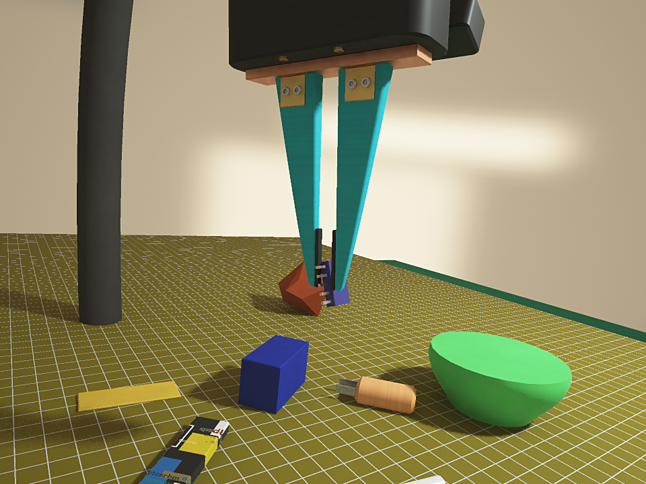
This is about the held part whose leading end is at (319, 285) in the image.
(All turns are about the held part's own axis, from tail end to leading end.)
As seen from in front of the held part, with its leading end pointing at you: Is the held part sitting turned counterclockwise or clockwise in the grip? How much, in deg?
16 deg counterclockwise
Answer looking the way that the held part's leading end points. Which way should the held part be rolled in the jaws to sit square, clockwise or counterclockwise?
counterclockwise
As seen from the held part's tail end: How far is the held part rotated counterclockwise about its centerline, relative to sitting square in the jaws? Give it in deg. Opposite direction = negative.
-16
